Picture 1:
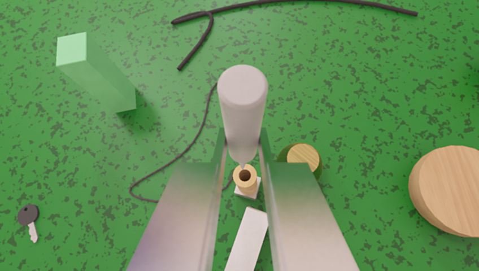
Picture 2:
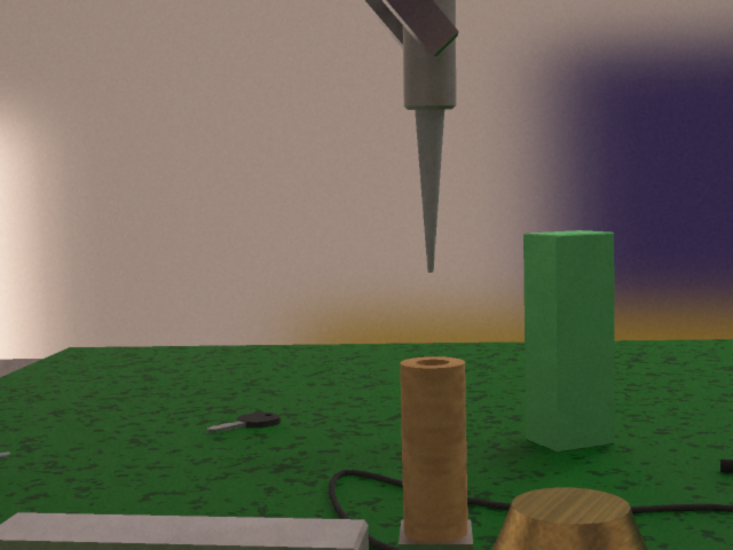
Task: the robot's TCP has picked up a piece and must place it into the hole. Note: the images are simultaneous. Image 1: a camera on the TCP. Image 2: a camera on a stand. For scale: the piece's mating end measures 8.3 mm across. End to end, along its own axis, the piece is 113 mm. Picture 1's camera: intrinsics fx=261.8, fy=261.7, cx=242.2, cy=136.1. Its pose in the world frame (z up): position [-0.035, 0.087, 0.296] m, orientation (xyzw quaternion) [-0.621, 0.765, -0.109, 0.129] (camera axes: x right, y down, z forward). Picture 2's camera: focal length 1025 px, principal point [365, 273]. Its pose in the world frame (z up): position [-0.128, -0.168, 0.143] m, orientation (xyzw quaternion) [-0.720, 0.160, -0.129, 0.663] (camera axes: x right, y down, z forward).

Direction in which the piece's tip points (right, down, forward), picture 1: [0.00, 0.33, 0.95]
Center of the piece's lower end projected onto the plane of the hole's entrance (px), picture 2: [432, 362]
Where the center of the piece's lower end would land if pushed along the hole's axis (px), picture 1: [244, 175]
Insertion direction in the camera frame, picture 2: [0.03, 1.00, 0.09]
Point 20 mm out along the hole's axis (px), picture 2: [431, 292]
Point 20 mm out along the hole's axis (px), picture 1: [243, 170]
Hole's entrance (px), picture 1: [244, 175]
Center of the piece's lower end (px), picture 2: [430, 272]
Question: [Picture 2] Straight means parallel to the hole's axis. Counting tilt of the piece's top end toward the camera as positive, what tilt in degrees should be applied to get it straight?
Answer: -4°
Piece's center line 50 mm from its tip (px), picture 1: [242, 147]
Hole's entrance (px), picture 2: [432, 362]
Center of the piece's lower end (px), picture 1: [242, 168]
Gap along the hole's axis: 26.0 mm
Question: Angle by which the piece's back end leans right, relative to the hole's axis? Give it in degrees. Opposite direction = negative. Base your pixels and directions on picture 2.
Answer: +1
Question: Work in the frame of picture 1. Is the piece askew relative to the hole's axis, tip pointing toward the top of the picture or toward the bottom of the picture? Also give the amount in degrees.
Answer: 0 degrees
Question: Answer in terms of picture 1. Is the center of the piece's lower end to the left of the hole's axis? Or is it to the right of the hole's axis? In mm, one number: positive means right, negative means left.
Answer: -0.1
